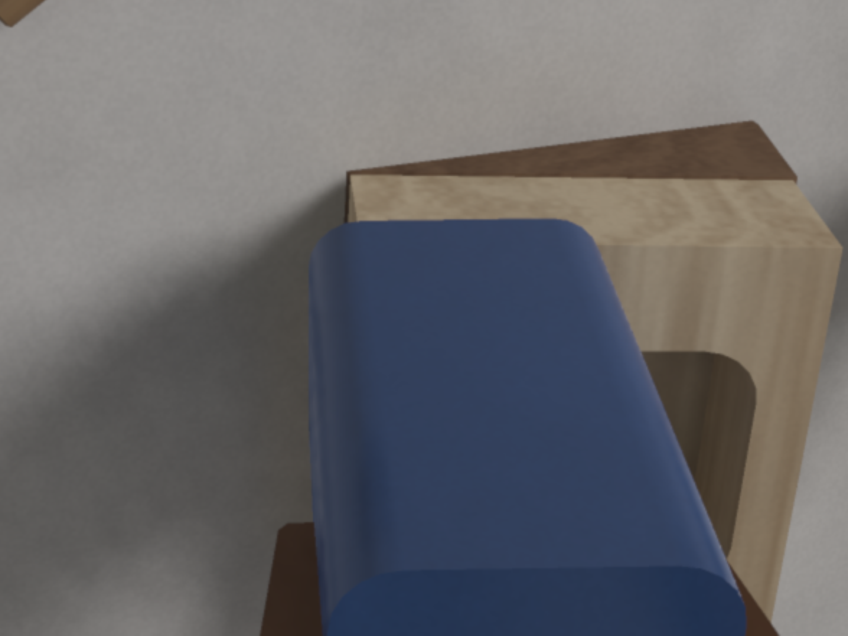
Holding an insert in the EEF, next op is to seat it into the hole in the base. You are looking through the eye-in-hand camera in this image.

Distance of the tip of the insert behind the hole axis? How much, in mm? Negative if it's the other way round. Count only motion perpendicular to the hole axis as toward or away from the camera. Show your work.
Tip at (451, 346), hole at (598, 476)
Gap along the axis ≈ 0.4 mm
Pushed straight in, it lands at (450, 344)
Its miss has a component of 165.1 px toward the viewer
Scale that way ≈ 6.99 px/mm
Offset = 165.1 / 6.99 = 23.6 mm
So: -23.6
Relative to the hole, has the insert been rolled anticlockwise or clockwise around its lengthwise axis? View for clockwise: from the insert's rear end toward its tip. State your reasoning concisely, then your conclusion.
Across its tip, its midline runs from (308, 348) to (593, 344)
Matched to the hole, that would run from (308, 344) to (593, 348)
So it's rolled about 2° anticlockwise
So: anticlockwise
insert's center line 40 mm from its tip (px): (499, 579)
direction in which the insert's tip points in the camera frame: [-0.02, -0.40, 0.92]
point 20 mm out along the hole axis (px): (636, 588)
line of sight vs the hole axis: 39 degrees
